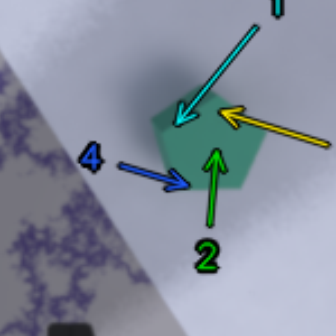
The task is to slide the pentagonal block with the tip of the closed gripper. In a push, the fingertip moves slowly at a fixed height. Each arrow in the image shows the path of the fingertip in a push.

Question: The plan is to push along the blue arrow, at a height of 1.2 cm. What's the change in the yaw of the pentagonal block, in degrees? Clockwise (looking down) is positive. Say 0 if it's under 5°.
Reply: -26
